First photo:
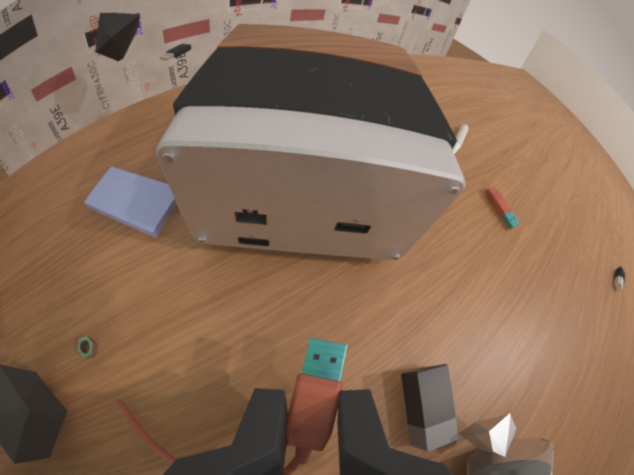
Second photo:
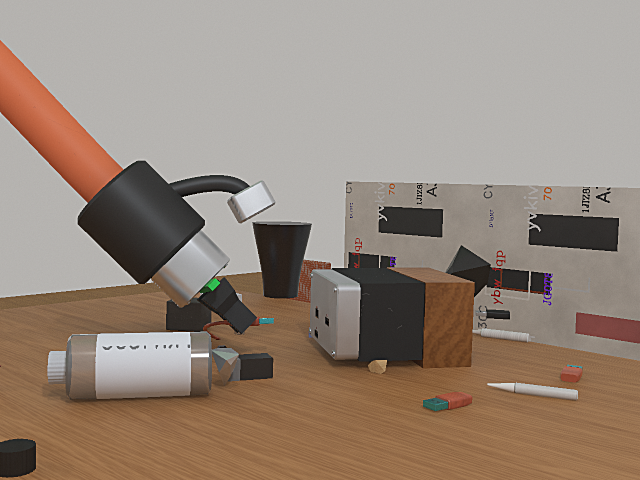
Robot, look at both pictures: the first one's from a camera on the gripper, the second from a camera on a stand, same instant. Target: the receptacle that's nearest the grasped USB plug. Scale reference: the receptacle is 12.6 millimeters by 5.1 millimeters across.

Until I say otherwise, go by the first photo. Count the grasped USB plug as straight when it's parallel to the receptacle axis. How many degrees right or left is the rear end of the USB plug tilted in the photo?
11.2° left.
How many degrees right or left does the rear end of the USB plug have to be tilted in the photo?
11.2° right.
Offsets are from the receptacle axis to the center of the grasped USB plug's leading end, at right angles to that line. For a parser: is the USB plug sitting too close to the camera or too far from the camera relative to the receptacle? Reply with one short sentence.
It is too close to the camera.
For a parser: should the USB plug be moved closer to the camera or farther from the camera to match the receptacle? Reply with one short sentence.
It should be moved farther from the camera.
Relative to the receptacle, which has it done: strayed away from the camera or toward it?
toward
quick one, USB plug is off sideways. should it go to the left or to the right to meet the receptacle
to the right
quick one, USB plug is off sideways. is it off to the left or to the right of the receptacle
to the left
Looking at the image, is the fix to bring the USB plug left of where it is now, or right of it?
The fix is to bring it right.
